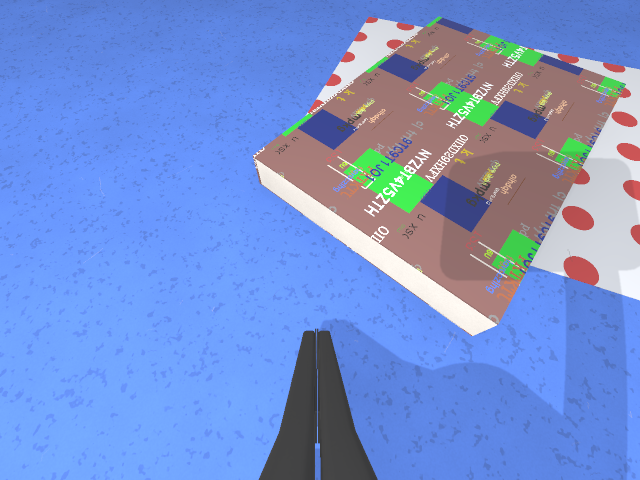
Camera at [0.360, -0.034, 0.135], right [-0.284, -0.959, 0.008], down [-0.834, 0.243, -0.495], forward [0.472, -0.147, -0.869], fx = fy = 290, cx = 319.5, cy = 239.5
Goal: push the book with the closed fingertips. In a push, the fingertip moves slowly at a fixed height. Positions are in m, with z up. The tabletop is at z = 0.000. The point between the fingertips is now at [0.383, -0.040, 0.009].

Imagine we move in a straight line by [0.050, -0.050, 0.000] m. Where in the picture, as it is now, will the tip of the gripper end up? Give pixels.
[381, 219]

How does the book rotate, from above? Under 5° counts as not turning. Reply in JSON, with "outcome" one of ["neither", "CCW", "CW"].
{"outcome": "neither"}
